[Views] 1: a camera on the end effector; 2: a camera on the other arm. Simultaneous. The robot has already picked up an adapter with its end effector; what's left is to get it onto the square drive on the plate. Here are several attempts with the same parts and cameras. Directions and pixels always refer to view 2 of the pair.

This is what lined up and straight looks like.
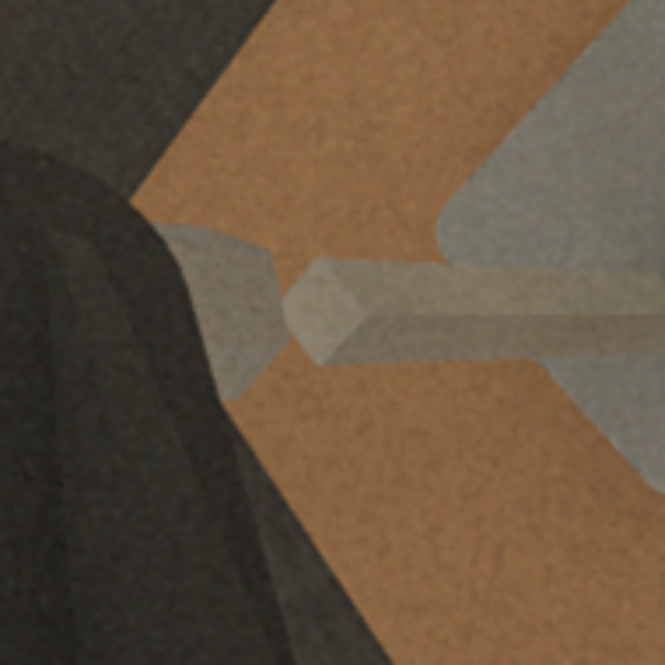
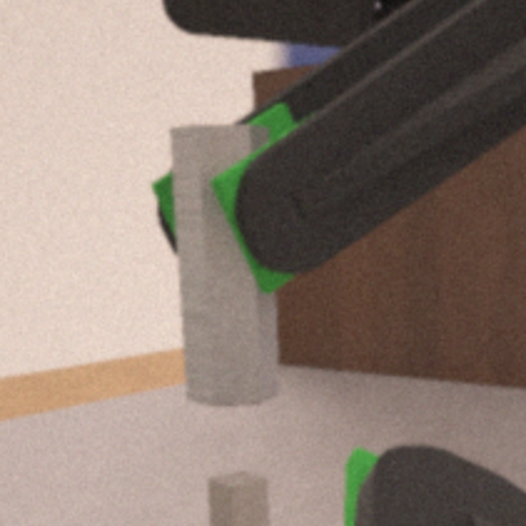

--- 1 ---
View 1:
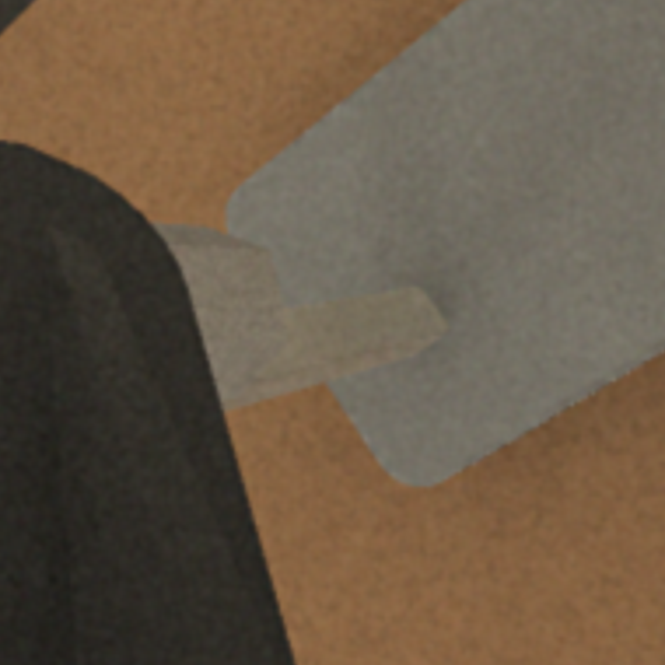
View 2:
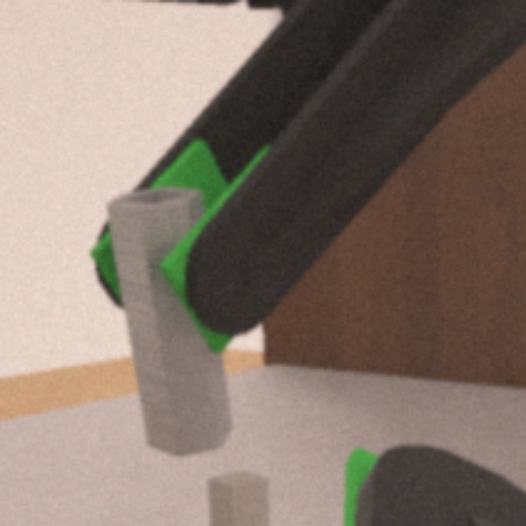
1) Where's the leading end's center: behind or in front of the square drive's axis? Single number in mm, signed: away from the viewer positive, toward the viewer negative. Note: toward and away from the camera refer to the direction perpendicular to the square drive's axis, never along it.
9.7

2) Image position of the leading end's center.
(191, 438)

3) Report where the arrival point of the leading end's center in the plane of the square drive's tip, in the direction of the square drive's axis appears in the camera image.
(192, 464)
